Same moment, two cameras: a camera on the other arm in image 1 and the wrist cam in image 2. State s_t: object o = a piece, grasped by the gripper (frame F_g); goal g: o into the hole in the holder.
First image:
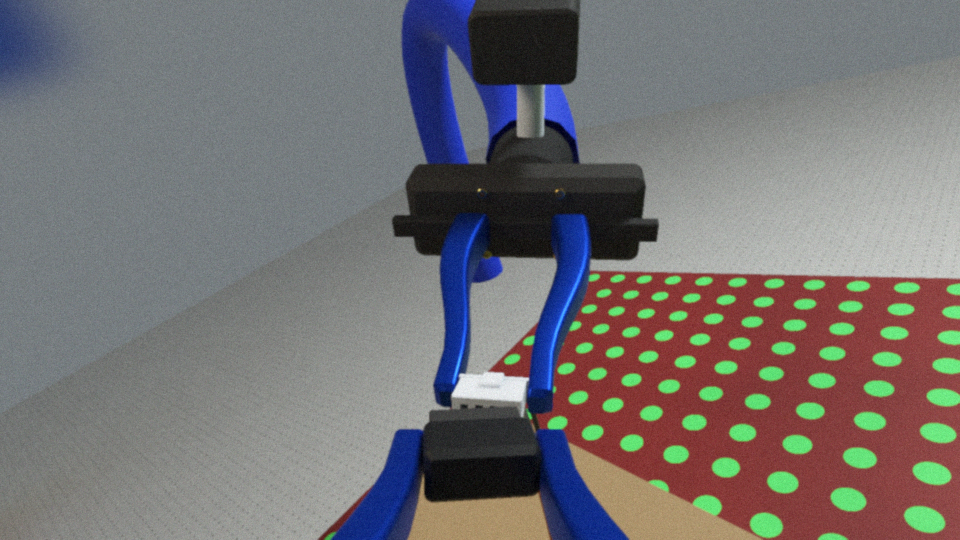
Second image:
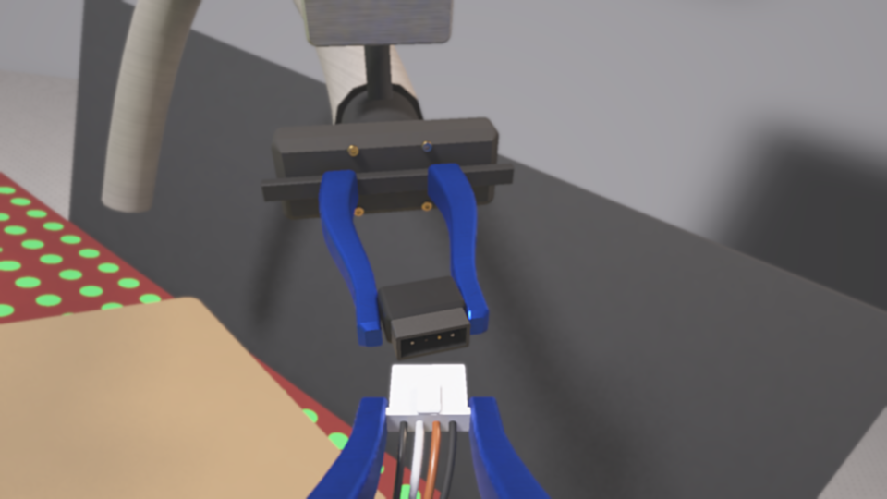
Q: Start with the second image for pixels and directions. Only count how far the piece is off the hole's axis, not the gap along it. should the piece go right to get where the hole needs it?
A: yes

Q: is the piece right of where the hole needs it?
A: no

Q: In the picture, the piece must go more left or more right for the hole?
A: More right

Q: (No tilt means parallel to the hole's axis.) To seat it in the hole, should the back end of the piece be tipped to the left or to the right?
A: right

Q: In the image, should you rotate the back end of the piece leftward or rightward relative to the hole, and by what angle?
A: Rightward, 15°
